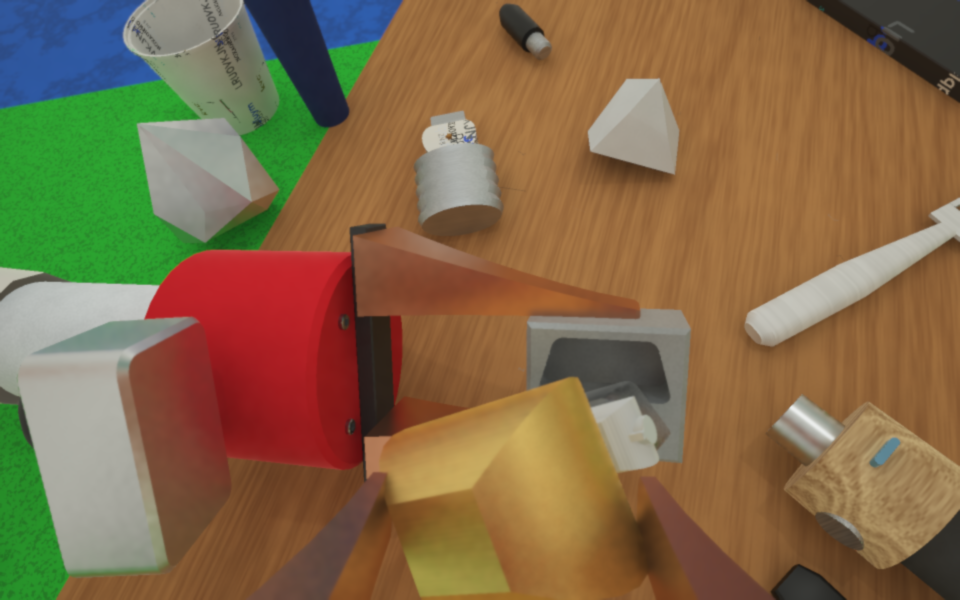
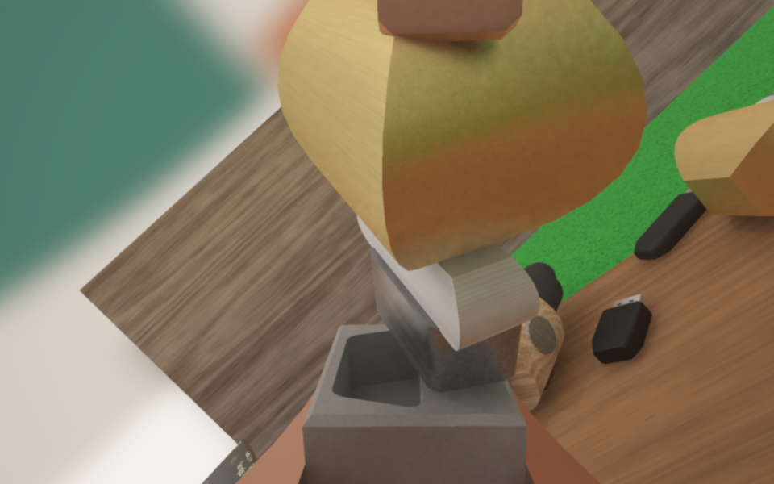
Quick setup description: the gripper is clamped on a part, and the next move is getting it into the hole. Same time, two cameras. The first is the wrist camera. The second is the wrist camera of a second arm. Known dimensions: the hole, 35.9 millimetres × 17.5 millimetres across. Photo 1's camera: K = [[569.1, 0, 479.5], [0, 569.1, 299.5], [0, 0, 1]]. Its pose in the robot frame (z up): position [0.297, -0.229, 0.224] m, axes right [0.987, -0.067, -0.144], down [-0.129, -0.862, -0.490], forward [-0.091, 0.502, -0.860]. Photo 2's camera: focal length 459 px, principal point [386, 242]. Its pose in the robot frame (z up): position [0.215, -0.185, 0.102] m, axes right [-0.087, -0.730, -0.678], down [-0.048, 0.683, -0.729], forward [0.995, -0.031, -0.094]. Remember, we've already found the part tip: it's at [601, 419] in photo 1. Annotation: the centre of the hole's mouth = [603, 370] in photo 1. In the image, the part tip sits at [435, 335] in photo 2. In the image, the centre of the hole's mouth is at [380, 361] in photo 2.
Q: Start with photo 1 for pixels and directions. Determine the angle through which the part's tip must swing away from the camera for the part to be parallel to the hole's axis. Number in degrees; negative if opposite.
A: -1.2
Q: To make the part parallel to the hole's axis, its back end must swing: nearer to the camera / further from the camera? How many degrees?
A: further, 1.2°
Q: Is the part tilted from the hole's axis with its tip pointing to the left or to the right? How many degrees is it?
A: right, 21.9°
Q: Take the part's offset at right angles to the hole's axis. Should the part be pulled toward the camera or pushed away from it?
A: pulled
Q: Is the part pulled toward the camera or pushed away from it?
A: pushed
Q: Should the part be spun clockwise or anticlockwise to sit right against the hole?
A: clockwise
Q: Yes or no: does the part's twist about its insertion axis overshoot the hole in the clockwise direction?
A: No
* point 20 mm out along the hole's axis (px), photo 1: [602, 396]
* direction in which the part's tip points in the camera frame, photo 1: [0.57, -0.15, 0.81]
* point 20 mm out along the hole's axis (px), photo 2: [376, 272]
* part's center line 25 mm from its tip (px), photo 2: [433, 238]
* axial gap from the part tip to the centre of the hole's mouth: 6 mm
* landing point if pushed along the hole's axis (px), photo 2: [435, 360]
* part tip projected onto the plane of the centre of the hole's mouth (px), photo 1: [601, 411]
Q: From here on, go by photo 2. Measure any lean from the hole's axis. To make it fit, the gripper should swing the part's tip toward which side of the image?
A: Left
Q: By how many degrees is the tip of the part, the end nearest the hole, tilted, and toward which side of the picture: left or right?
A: 1.5° to the right
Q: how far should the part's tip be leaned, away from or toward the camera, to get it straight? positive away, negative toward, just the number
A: -21.9°
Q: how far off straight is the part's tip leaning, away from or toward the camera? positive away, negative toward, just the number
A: +21.9°
